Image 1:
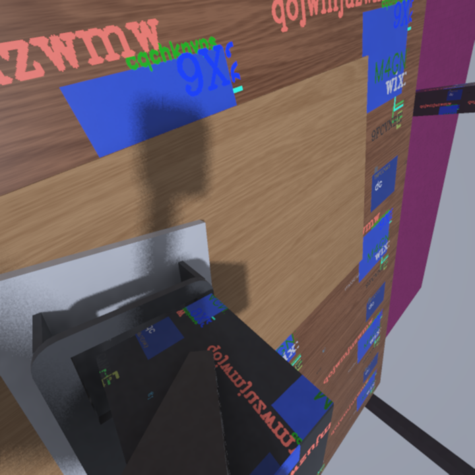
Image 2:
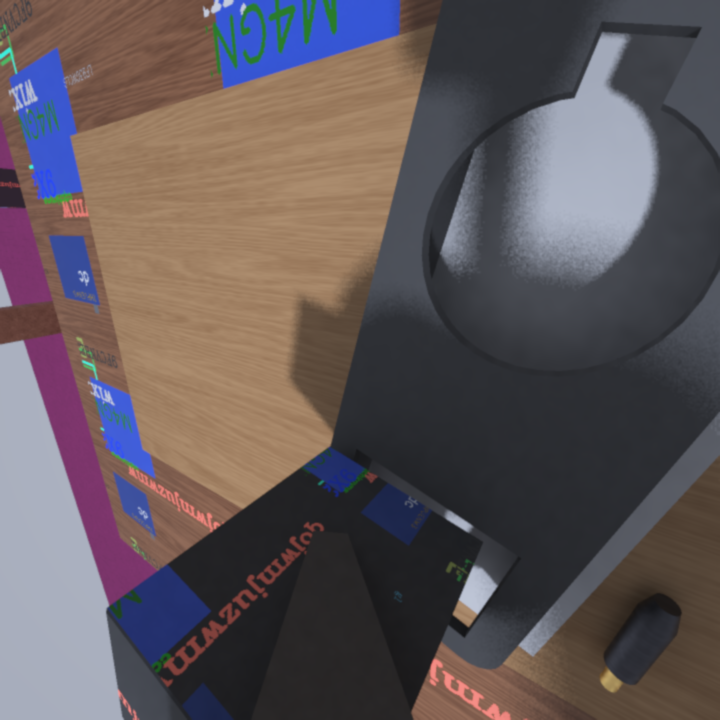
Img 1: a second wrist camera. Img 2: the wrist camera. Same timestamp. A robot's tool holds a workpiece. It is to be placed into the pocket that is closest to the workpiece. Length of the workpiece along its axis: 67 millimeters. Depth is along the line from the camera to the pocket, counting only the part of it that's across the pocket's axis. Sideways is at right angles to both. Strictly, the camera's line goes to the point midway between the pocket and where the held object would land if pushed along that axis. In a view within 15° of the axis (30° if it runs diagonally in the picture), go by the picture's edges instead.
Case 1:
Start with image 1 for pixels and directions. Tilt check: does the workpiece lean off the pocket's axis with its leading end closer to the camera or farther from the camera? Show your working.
Leading end at [169, 351]
50 mm back along its center line: [233, 451]
If it were straight, that would be at [233, 449]
The difference has a component of 2.1 px farther from the camera
At about 1.39 px/mm, that's 2.1 / 1.39 = 1.5 mm
Its tail end leans asin(1.5 / 50) = 2° that way, so its leading end points closer to the camera
Final answer: closer
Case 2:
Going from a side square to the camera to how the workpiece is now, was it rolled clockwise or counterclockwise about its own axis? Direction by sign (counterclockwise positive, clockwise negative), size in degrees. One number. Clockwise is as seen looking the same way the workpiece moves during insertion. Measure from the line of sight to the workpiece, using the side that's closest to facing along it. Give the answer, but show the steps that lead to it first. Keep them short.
Across its leading end, its midline runs from [111, 387] to [215, 322]
Square to the camera, that would run from [115, 393] to [214, 316]
So it's rolled about 10° clockwise
Final answer: -10
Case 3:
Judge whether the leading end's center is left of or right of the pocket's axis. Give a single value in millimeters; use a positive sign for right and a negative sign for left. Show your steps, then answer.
Leading end at [169, 351], pocket at [151, 357]
Gap along the axis ≈ 2.9 mm
Pushed straight in, it lands at [167, 347]
Its miss has a component of 18.7 px right
Scale that way ≈ 2.38 px/mm
Offset = 18.7 / 2.38 = 7.9 mm
Final answer: 7.9
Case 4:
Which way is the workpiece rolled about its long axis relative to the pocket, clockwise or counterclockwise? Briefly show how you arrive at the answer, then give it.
Across its leading end, its midline runs from [111, 387] to [215, 322]
Matched to the pocket, that would run from [110, 385] to [215, 324]
So it's rolled about 3° counterclockwise
Final answer: counterclockwise
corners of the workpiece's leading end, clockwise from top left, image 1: [94, 355], [211, 292], [219, 348], [124, 414]
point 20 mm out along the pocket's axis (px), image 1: [169, 389]
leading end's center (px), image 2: [384, 535]
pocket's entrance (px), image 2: [409, 542]
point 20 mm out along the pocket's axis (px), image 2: [377, 591]
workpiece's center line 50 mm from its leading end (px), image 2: [267, 685]
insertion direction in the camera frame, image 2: [0.55, -0.28, 0.79]
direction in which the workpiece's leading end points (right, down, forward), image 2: [0.54, -0.25, 0.80]
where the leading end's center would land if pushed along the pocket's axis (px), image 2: [388, 529]
